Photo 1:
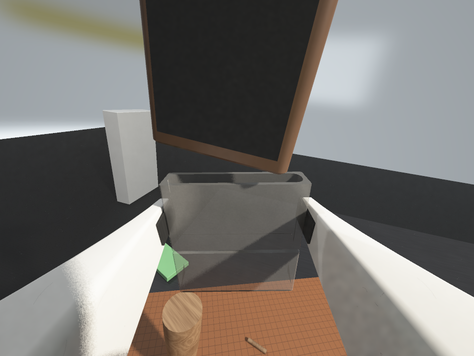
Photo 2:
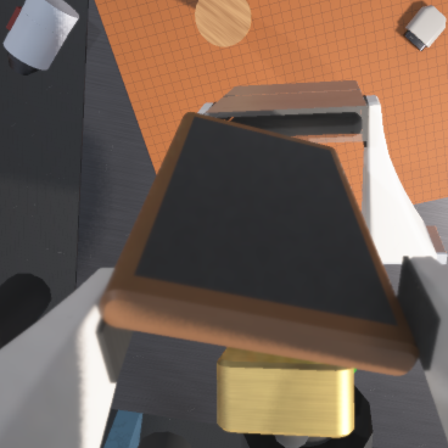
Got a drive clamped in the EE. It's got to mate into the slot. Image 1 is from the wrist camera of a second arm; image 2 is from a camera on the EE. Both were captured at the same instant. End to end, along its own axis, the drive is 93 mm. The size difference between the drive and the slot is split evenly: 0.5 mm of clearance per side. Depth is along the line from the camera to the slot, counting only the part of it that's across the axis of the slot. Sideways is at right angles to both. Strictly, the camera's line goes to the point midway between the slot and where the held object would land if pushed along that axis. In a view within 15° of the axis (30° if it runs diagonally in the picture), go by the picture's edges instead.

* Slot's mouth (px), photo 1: (235, 178)
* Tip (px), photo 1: (216, 154)
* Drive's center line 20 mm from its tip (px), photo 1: (220, 98)
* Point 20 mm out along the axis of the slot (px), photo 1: (235, 128)
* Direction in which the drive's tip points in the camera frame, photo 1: [-0.13, 0.86, 0.49]
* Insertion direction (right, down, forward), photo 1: [0.00, 0.91, 0.41]
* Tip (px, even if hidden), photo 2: (260, 139)
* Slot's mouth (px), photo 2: (284, 127)
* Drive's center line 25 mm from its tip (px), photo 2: (261, 169)
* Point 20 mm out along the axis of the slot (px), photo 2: (279, 142)
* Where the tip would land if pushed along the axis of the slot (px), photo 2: (264, 131)
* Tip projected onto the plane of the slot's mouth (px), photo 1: (217, 179)

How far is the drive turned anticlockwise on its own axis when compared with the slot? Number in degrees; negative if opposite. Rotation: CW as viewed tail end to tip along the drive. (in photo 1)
-19

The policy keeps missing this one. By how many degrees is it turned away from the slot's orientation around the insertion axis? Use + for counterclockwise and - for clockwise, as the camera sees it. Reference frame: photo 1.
-19°

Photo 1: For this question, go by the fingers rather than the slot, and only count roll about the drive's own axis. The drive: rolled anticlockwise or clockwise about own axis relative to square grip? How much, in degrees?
Clockwise, 17 deg

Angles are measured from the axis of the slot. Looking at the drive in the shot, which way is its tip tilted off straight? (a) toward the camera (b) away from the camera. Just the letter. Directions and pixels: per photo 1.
b

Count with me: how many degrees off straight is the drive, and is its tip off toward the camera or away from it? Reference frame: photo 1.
6 degrees, away from the camera.

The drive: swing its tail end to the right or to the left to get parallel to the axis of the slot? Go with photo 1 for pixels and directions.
Left

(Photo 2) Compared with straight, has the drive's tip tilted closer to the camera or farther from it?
Closer to the camera.
